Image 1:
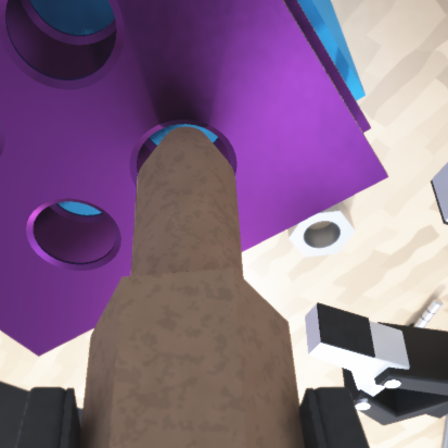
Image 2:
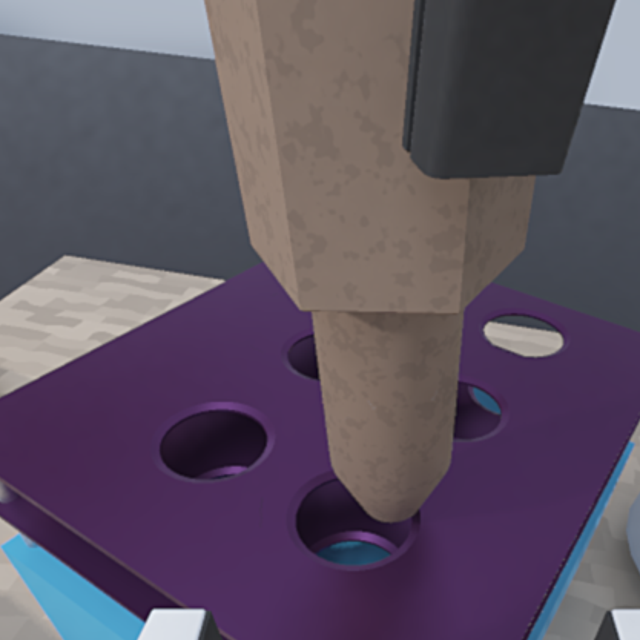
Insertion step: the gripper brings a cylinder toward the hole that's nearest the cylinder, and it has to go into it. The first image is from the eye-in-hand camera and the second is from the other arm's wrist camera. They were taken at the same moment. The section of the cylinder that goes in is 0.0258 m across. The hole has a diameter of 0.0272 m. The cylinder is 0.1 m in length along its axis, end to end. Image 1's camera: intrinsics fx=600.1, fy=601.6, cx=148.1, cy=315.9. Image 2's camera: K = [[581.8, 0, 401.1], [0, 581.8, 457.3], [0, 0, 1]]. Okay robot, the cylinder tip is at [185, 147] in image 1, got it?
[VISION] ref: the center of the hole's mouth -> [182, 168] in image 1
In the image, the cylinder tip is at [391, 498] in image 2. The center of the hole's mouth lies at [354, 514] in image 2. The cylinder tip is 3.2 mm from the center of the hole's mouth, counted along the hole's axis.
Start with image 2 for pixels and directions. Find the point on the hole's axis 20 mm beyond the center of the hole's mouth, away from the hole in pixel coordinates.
[354, 452]
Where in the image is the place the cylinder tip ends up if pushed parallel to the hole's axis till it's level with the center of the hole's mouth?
[391, 507]
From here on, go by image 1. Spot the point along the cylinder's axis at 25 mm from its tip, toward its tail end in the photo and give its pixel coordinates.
[186, 210]
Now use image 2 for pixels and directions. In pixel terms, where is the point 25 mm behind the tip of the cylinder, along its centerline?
[390, 419]
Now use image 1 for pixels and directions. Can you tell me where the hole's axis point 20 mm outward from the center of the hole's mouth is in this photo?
[182, 212]
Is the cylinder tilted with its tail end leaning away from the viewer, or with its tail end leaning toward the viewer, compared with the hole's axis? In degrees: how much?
4° away
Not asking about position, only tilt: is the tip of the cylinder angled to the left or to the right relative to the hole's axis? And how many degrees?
1° left
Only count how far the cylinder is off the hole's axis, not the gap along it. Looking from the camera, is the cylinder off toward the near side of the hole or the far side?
Near side
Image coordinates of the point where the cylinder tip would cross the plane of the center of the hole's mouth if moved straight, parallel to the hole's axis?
[185, 140]
